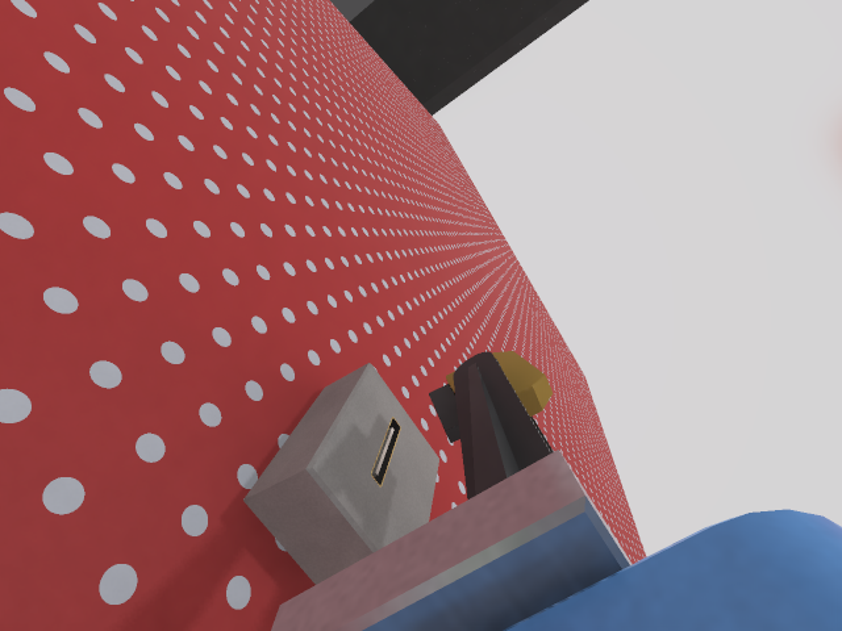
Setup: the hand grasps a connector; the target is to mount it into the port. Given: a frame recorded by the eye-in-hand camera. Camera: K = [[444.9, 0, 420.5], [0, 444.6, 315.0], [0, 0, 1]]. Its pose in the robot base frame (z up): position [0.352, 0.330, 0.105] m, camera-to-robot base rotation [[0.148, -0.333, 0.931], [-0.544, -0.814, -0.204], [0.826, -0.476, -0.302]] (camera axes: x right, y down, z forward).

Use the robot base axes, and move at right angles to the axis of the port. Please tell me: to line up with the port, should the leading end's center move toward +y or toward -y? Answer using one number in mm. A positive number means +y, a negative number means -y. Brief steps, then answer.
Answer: Move toward the bottom of the picture ≈ 2.4 mm, along [-0.44, -0.90, 0.00]
Move away from the viewer ≈ 2.7 mm, along [0.90, -0.44, 0.00]
y: 2.4 × -0.9 + 2.7 × -0.44 = -3.3 mm
Answer: -3.3

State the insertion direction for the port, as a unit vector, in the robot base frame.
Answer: [0.00, 0.00, -1.00]

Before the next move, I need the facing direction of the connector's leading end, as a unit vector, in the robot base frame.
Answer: [-0.32, 0.15, -0.93]

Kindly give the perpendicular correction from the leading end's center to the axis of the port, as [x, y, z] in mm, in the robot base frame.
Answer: [1.4, -3.4, 0.0]

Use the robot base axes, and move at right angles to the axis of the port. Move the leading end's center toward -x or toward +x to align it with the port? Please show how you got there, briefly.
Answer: Move toward the bottom of the picture ≈ 2.4 mm, along [-0.44, -0.90, 0.00]
Move away from the viewer ≈ 2.7 mm, along [0.90, -0.44, 0.00]
x: 2.4 × -0.44 + 2.7 × 0.9 = 1.4 mm
Answer: +x

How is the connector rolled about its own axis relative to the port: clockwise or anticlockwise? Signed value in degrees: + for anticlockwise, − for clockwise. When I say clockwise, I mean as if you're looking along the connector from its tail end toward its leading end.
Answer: -1

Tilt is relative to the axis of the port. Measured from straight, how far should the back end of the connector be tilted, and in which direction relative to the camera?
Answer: 21°, toward the camera

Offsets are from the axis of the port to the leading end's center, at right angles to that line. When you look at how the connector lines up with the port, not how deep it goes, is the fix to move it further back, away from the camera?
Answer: Yes

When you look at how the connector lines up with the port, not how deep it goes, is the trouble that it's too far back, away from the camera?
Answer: No

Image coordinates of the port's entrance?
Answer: [387, 448]

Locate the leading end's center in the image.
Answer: [438, 415]

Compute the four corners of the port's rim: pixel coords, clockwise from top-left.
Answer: [393, 417], [400, 427], [380, 486], [371, 474]

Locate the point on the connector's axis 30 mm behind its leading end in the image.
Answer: [518, 376]

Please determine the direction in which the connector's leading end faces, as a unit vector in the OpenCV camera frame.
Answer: [-0.90, 0.43, -0.05]

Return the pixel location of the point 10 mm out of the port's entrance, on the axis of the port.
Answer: [410, 437]

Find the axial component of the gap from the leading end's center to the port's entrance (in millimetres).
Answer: 23.9 mm

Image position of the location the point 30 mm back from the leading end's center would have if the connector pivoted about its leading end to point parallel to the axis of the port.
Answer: [518, 376]

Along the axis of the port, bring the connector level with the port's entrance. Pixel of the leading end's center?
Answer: [381, 443]
